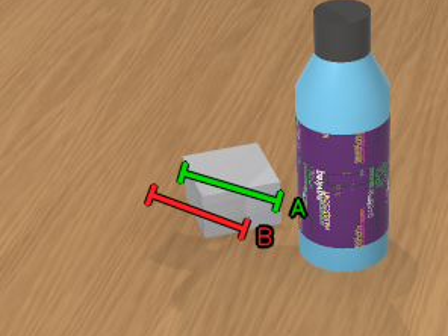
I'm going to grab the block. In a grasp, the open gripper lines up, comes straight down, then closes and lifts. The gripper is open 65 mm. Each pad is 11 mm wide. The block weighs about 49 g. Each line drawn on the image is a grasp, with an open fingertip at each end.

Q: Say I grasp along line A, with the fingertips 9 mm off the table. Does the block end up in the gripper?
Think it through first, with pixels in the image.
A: Open fingertips: (182, 172) and (278, 201)
Way in: a finger hits the block at (272, 179).
Answer: No.
